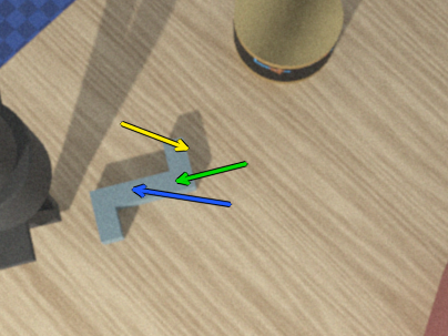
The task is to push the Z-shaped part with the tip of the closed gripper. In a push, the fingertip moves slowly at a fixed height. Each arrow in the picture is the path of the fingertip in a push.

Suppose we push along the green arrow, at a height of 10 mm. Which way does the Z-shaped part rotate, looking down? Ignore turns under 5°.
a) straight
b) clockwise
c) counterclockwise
a
